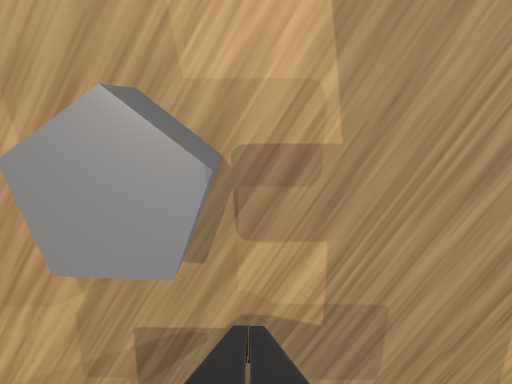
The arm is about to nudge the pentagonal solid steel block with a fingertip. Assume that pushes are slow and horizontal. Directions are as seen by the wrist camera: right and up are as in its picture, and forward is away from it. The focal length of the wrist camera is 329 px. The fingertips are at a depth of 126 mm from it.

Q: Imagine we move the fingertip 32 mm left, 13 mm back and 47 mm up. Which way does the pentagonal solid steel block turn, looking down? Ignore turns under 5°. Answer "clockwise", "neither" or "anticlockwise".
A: neither

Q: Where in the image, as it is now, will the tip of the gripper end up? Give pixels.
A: [154, 208]
